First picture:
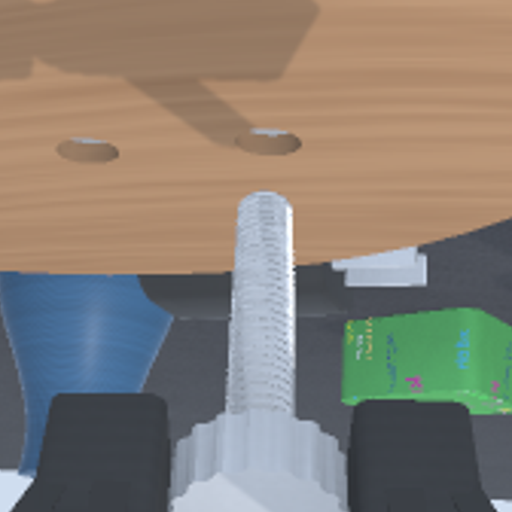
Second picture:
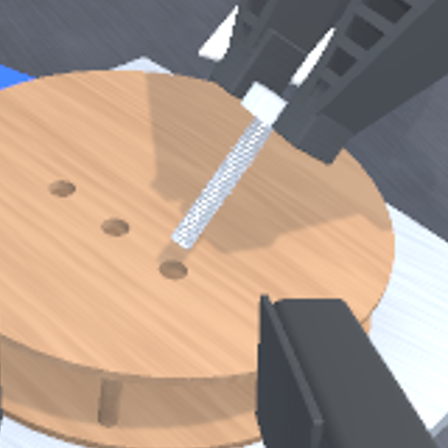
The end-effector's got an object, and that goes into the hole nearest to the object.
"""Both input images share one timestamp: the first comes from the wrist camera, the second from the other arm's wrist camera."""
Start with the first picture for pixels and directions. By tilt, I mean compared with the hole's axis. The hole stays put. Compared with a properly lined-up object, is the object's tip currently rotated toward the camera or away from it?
The tip is rotated 34° away from the camera.

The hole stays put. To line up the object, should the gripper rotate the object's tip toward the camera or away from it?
Rotate the tip 34° toward the camera.

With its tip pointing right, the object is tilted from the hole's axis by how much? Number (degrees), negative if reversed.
-1
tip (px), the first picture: (265, 211)
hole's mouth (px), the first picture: (268, 142)
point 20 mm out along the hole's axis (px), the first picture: (259, 317)
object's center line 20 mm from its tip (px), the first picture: (261, 338)
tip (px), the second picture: (180, 242)
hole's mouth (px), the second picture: (173, 269)
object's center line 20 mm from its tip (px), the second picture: (228, 174)
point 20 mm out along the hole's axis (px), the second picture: (183, 204)
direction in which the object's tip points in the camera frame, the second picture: [-0.52, 0.76, 0.39]
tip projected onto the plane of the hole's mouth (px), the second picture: (176, 269)
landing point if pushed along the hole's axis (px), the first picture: (268, 139)

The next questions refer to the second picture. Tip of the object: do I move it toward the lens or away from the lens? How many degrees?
Away from the lens, 23°

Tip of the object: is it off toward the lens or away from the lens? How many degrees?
Toward the lens, 23°
